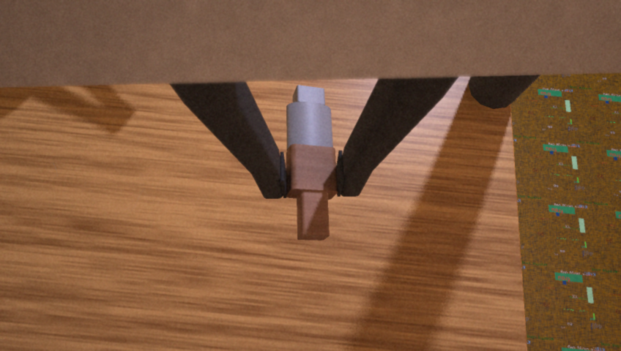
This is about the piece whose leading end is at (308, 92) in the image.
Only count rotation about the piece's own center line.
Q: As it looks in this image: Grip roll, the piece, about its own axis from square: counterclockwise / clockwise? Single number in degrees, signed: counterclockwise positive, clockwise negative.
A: -15
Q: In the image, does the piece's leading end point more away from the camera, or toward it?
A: away
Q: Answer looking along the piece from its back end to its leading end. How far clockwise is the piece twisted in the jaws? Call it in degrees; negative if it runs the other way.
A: 15
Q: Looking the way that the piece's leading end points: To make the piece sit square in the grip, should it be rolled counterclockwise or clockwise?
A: counterclockwise
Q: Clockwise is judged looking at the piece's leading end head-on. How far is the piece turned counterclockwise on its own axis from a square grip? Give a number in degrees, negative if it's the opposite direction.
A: 15
